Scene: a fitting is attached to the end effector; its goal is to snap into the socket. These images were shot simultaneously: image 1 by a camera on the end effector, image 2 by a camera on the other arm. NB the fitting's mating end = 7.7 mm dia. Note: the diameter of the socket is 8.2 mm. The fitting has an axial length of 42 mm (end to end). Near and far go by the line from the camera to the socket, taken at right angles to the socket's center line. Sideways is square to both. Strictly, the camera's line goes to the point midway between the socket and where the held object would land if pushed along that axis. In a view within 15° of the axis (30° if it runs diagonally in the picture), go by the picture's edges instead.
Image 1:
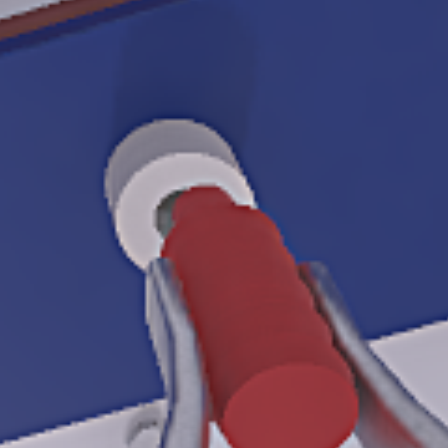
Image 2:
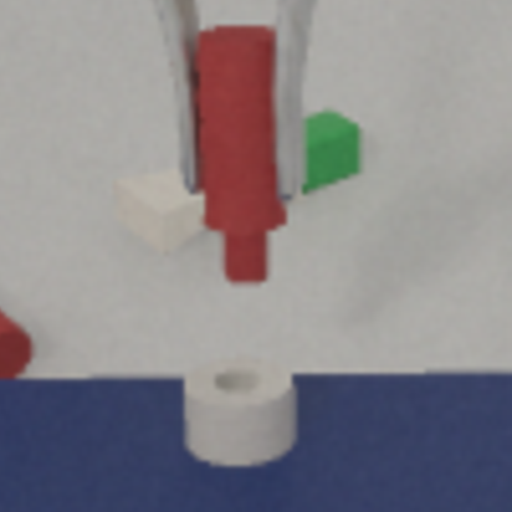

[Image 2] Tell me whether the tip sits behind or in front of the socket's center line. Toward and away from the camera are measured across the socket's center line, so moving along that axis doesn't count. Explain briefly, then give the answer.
Image 2: tip at (247, 276), socket at (238, 380)
Image 1: tip at (203, 212), socket at (185, 217)
Let g be the gap along the axis, d the offset away from image 2's camera, and s the offset to the right in image 2
s ≈ 2.3 mm
In image 2 it looks 17.4 mm out along the axis: 0.89 g + 0.45 d = 17.4
In image 1 it looks 0.1 mm out along the axis: 0.47 g - 0.88 d = 0.1
Solving: g = 15.4 mm, d = 8.1 mm
So: behind
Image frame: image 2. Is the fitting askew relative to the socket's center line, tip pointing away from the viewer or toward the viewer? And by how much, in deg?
1 degree away
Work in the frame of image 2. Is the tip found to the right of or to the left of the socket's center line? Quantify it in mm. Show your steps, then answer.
Tip at (247, 276), socket at (238, 380)
Gap along the axis ≈ 15.4 mm
Pushed straight in, it lands at (250, 359)
Its miss has a component of 13.4 px to the right
Scale that way ≈ 5.93 px/mm
Offset = 13.4 / 5.93 = 2.3 mm
So: 2.3 mm right
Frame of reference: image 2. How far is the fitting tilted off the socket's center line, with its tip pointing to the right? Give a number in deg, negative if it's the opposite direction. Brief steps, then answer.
Tip at (247, 276)
30 mm back along its center line: (241, 105)
If it were straight, that would be at (239, 104)
The difference has a component of 1.5 px to the right
At about 6.27 px/mm, that's 1.5 / 6.27 = 0.2 mm
Its rear end leans asin(0.2 / 30) = 0° that way
So: 0
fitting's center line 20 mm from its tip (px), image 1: (240, 297)
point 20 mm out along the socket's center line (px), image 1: (214, 294)
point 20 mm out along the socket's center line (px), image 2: (233, 270)
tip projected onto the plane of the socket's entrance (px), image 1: (181, 158)
